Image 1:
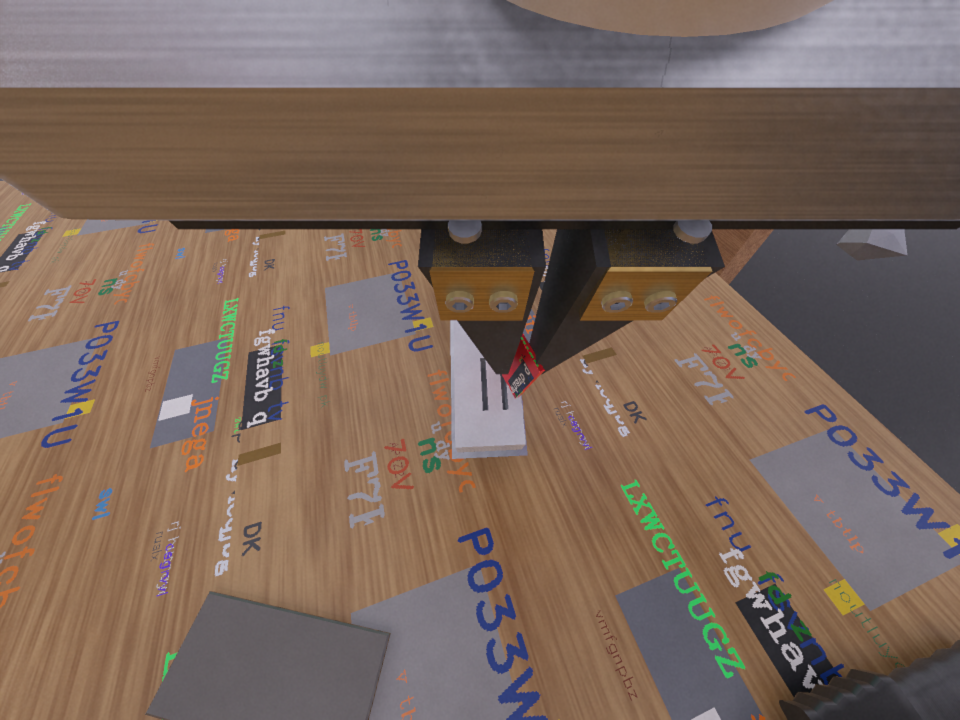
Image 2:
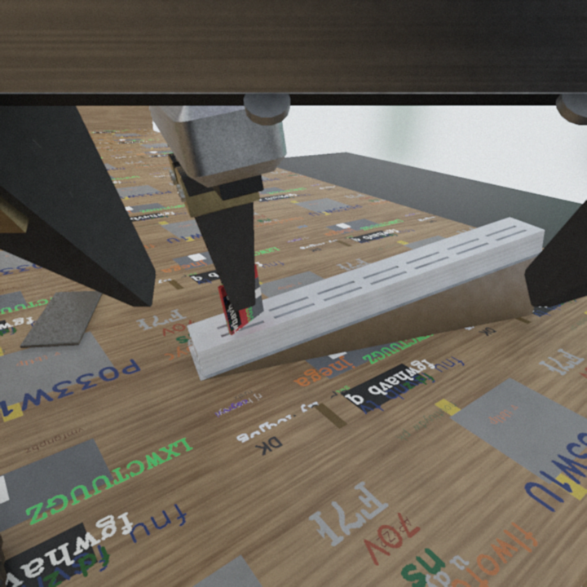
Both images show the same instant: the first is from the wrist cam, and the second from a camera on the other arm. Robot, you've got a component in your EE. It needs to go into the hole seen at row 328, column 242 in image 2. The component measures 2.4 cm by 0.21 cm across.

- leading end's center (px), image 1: (503, 373)
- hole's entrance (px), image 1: (503, 382)
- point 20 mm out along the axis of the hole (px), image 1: (507, 365)
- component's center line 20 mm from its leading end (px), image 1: (515, 355)
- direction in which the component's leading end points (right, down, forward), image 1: [-0.16, 0.39, 0.91]
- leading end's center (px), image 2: (247, 322)
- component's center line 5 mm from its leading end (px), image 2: (245, 315)
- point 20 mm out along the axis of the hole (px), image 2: (235, 297)
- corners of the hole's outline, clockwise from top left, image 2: (220, 335), (263, 320), (264, 322), (221, 337)
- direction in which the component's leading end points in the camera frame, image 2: [0.09, 0.78, 0.62]
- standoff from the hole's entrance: 3.0 mm
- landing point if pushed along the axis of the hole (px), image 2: (248, 327)
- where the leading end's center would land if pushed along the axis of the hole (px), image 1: (503, 376)
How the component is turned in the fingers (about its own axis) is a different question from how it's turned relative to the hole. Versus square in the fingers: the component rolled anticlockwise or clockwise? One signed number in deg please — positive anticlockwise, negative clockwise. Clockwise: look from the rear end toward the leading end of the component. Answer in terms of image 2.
+27
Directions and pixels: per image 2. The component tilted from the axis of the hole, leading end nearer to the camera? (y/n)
no
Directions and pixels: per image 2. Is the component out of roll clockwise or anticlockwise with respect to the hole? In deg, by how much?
anticlockwise, 24°
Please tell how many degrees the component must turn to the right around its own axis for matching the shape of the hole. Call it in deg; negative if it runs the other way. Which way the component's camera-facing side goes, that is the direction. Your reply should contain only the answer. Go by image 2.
-24
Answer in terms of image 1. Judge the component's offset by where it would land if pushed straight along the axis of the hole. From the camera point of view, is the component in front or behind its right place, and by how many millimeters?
Behind, 2.9 mm
